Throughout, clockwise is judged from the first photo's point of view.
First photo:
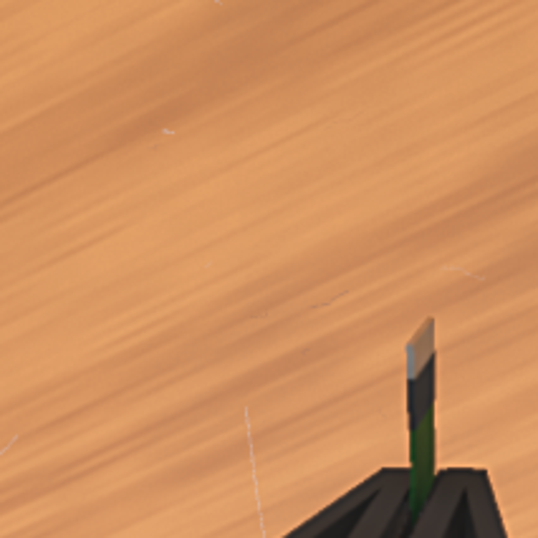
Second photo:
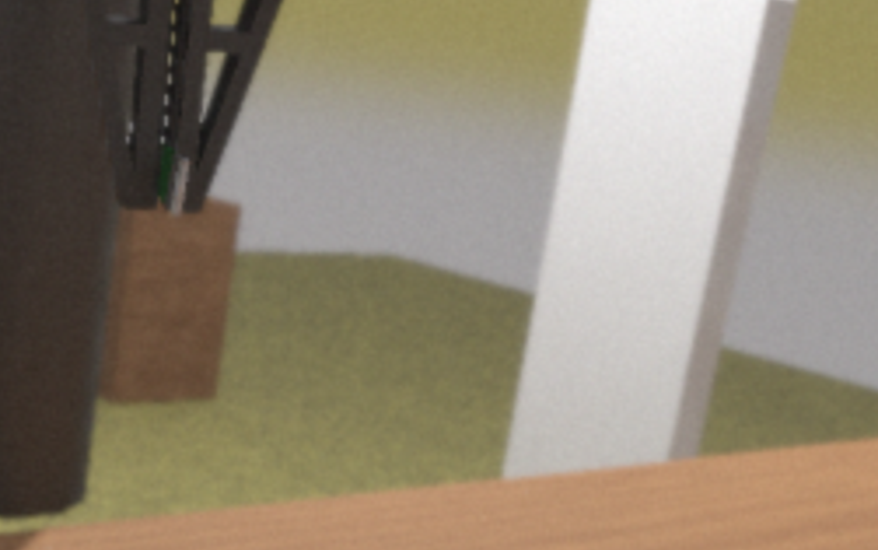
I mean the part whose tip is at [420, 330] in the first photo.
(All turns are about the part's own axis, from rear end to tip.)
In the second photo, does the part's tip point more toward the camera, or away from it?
Toward
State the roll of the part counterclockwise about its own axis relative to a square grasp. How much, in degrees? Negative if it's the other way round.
-6
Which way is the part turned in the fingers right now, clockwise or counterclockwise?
Clockwise
